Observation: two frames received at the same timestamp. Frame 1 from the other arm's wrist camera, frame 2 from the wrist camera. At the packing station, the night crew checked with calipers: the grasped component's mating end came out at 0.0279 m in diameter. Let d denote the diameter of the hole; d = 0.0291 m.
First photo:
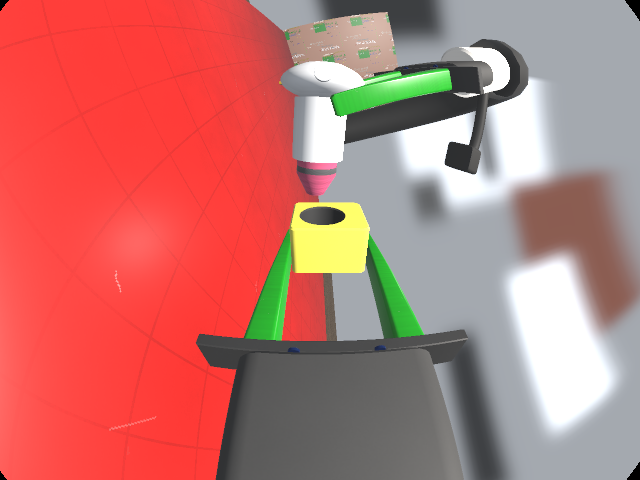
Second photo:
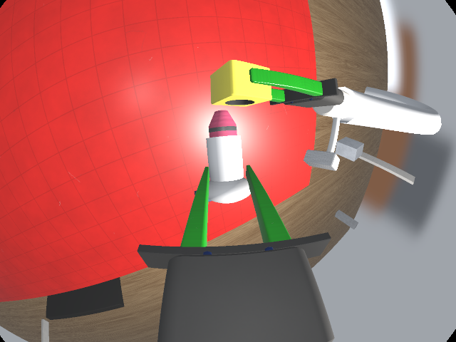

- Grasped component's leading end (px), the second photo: [221, 111]
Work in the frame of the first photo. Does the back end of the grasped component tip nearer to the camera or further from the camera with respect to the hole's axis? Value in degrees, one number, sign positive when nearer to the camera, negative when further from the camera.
+1
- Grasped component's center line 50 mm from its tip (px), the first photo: [319, 123]
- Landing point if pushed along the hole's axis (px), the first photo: [315, 204]
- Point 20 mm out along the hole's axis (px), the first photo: [322, 186]
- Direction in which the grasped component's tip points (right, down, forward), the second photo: [-0.08, -0.98, -0.16]
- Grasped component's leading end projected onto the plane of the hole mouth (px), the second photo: [220, 102]
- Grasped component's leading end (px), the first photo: [315, 192]
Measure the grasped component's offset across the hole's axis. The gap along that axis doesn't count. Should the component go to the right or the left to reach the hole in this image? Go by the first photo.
The right
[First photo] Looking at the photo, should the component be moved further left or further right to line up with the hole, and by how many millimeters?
Further right, 5 mm
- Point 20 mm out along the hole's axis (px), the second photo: [240, 121]
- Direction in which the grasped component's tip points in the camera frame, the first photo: [-0.06, 0.85, 0.52]
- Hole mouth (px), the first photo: [322, 214]
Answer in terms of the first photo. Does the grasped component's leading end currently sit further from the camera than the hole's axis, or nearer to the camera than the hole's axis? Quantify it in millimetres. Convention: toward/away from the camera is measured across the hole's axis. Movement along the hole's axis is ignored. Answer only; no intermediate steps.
Further, 19 mm
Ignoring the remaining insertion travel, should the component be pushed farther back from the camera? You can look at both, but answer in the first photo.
No.
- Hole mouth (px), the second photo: [239, 102]
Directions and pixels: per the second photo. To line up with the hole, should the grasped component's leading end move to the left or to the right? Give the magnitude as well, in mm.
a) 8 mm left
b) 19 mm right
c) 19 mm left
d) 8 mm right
b
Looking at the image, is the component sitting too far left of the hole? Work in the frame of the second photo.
Yes
